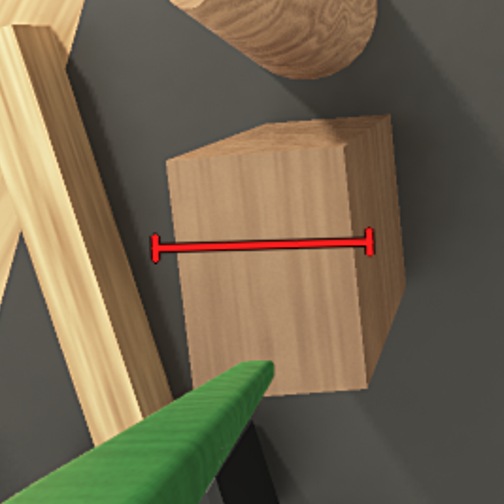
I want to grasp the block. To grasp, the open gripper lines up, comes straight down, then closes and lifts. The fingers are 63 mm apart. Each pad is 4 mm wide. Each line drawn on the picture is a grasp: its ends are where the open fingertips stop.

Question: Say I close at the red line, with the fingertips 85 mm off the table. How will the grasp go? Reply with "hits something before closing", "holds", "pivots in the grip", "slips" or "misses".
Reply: misses
